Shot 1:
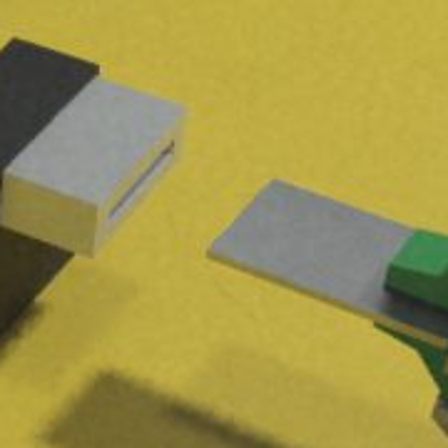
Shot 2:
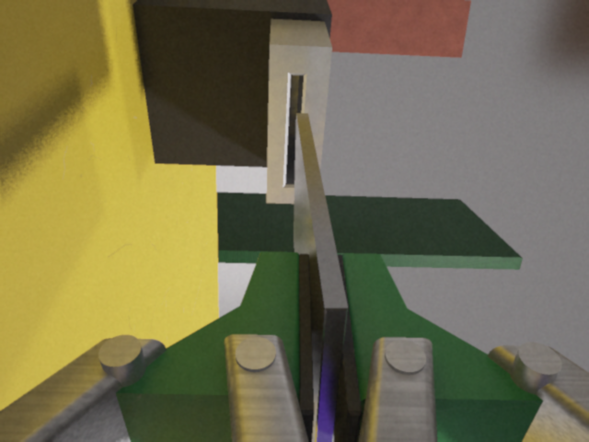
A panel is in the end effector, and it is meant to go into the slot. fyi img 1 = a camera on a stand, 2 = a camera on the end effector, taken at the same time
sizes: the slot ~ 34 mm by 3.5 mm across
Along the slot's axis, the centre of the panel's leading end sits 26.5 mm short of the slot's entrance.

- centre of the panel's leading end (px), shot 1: (239, 216)
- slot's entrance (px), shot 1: (141, 182)
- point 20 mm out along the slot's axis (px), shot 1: (216, 208)
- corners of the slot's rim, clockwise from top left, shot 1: (173, 142), (171, 153), (109, 223), (110, 211)
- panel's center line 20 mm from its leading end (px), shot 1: (315, 244)
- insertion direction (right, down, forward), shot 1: [-0.84, -0.38, 0.39]
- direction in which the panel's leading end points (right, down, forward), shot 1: [-0.81, -0.40, 0.43]
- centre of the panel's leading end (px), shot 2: (300, 180)
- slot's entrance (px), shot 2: (294, 135)
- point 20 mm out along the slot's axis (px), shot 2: (296, 170)
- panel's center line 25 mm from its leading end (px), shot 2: (307, 241)
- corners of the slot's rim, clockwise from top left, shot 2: (290, 75), (304, 76), (296, 186), (285, 185)
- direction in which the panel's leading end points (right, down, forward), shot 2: [-0.05, -0.55, 0.83]
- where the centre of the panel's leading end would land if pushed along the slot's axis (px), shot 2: (296, 131)
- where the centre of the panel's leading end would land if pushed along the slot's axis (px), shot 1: (139, 182)
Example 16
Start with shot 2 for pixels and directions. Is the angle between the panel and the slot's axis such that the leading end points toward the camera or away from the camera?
away
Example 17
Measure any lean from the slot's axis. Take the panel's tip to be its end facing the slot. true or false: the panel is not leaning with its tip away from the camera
false
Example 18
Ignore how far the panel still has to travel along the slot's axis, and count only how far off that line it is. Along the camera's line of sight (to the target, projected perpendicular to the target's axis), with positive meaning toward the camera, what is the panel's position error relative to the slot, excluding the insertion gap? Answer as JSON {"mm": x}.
{"mm": 1.2}
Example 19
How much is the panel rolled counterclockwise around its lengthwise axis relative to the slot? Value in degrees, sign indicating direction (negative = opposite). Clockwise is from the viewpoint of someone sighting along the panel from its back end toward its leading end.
2
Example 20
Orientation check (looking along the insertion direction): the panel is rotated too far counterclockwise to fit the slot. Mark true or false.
True
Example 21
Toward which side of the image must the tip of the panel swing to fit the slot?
Right
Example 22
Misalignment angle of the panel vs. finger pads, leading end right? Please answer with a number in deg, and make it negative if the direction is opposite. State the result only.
-3
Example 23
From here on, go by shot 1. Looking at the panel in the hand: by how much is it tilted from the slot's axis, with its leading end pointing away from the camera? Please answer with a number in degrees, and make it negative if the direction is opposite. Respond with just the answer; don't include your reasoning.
3
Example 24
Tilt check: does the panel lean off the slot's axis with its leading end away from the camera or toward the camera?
away
